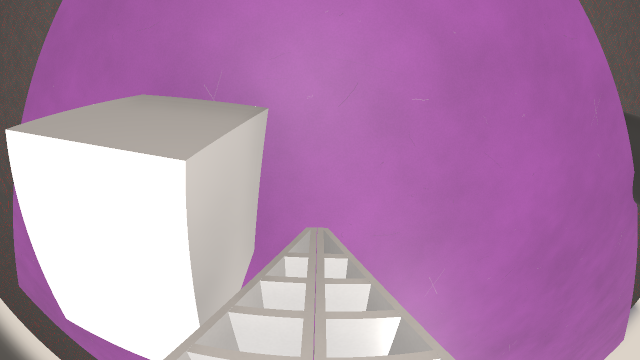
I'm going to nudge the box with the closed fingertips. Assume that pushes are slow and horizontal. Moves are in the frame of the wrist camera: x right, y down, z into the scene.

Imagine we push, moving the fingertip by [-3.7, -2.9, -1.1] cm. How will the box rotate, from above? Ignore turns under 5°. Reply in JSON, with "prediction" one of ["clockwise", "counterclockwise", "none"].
{"prediction": "counterclockwise"}

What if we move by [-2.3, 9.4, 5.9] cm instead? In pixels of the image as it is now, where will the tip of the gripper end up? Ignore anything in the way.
[284, 351]
